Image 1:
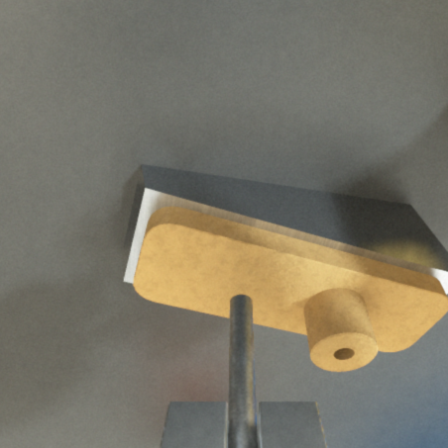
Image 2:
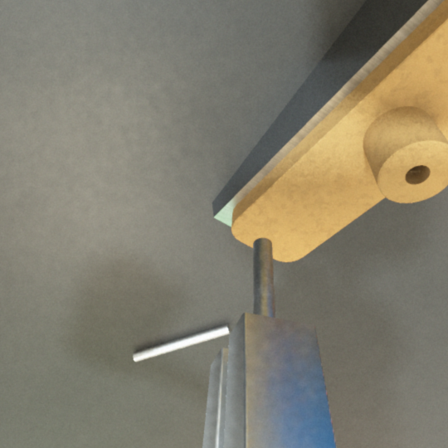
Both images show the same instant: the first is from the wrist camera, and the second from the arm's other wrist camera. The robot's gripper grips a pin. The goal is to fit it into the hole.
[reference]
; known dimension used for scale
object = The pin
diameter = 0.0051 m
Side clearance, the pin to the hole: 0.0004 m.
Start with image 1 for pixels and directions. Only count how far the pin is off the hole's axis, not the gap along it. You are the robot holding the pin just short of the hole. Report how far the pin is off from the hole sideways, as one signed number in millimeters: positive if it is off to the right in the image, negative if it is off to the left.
-23.9 mm
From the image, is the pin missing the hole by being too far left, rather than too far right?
Yes
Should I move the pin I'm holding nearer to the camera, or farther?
I should move it farther.
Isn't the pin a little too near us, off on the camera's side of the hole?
Yes
